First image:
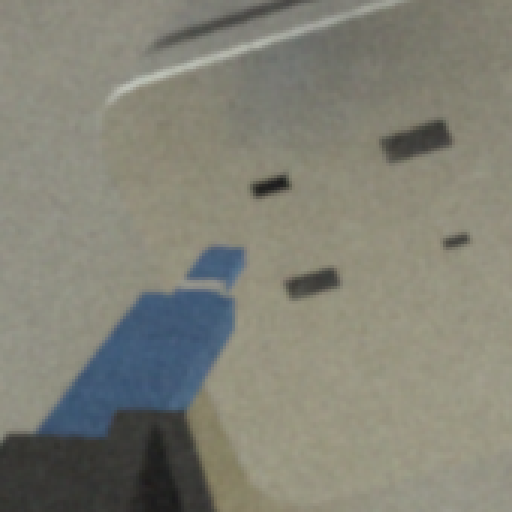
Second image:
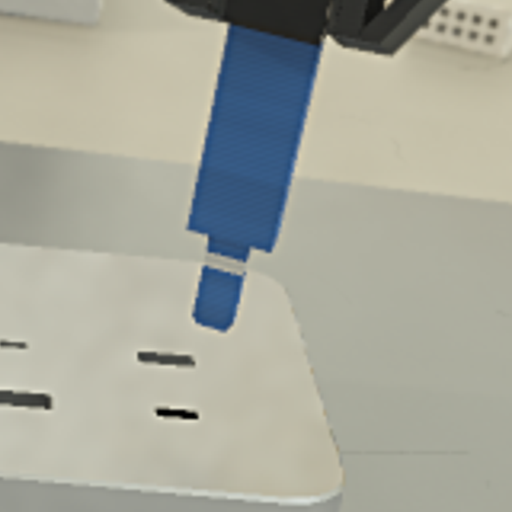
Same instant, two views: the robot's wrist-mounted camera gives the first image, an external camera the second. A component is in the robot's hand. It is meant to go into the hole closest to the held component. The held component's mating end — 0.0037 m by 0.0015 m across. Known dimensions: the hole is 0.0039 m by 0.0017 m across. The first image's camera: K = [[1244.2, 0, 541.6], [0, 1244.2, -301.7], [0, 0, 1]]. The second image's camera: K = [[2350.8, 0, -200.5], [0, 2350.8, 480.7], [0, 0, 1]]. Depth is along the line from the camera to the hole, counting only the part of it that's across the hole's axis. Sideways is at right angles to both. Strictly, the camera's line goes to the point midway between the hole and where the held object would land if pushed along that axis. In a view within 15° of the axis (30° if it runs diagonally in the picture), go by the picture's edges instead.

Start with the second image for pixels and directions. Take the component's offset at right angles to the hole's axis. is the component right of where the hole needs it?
yes
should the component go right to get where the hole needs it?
no
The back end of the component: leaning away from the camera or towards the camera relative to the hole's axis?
Towards
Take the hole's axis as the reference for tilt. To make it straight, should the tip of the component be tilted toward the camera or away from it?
The tip should be tilted 9.5° toward the camera.
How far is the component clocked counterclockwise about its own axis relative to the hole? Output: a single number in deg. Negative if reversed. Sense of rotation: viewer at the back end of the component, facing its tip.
-19.4
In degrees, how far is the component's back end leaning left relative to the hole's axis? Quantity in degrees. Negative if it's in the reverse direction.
-1.4
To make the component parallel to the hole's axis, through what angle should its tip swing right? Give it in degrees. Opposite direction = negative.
1.4
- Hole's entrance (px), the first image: (271, 186)
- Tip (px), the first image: (228, 252)
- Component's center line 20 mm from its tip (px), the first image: (138, 384)
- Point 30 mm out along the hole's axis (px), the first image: (171, 427)
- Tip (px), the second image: (212, 325)
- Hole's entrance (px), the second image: (176, 413)
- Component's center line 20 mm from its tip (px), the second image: (254, 133)
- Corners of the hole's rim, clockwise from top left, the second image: (154, 407), (197, 411), (198, 420), (156, 416)
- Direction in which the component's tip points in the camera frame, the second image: [-0.07, 0.77, 0.64]
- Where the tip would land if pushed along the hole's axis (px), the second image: (194, 415)
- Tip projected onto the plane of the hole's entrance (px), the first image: (254, 191)
